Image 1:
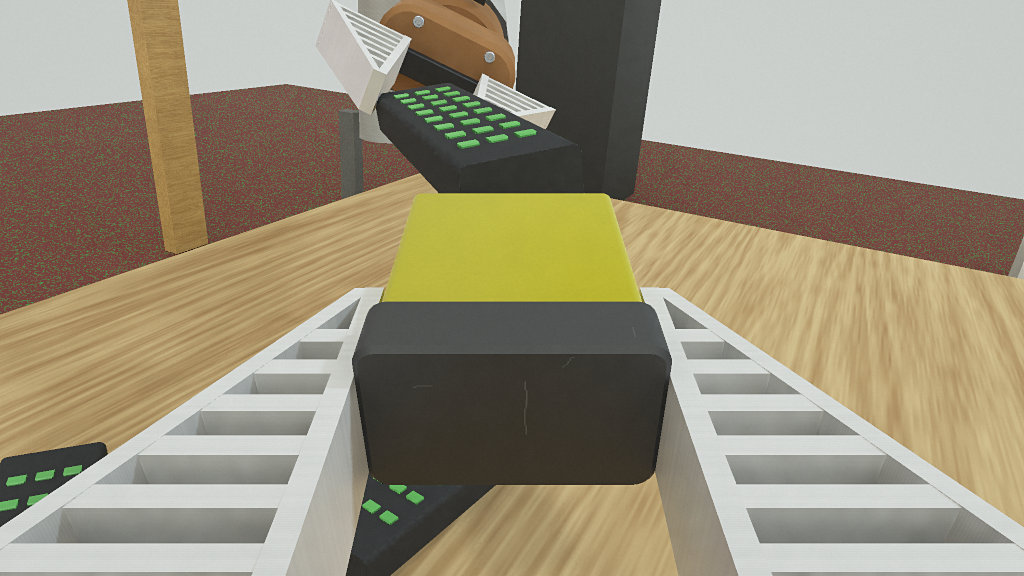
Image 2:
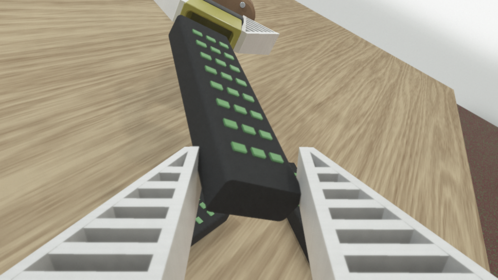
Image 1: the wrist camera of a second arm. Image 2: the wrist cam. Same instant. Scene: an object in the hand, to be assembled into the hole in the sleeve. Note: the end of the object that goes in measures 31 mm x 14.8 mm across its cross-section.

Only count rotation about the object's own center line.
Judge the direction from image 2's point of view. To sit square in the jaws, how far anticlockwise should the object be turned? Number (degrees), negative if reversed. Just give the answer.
32.9
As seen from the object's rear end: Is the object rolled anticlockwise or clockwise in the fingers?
clockwise
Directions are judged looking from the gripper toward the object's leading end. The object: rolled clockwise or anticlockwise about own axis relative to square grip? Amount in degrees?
clockwise, 32.9°
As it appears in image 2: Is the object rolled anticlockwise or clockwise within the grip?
clockwise
